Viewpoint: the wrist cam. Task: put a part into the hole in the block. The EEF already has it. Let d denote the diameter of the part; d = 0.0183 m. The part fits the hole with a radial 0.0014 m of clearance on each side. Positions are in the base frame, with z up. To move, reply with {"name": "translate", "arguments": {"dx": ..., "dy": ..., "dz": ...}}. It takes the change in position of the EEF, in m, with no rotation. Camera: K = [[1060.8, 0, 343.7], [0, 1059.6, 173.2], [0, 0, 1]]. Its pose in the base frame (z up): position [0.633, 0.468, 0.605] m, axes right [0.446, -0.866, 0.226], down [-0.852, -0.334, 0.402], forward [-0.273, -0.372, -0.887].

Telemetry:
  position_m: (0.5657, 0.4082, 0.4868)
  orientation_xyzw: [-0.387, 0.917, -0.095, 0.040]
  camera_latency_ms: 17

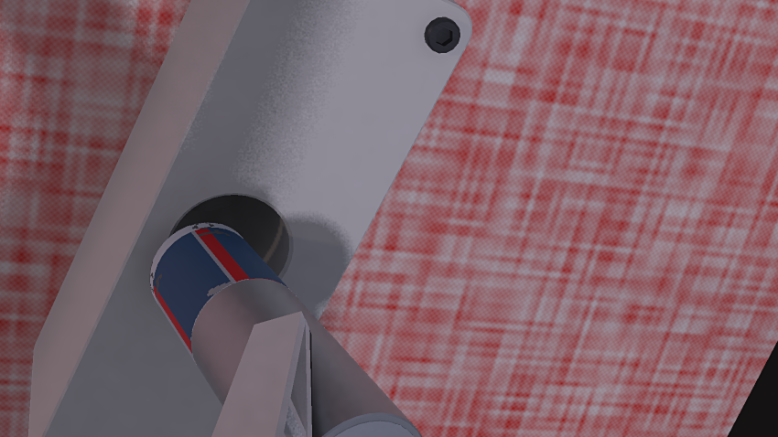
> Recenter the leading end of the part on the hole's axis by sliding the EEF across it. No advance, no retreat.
{"name": "translate", "arguments": {"dx": 0.0045, "dy": -0.0039, "dz": 0.0000}}
